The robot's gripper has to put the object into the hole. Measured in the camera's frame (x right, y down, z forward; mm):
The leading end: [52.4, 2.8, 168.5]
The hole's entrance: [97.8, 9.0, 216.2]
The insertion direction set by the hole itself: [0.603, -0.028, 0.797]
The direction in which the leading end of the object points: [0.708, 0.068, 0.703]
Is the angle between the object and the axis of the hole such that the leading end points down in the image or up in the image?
down

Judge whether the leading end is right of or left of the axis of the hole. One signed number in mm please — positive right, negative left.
-7.6

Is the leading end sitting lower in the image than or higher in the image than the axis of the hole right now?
higher

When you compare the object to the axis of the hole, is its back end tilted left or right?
left
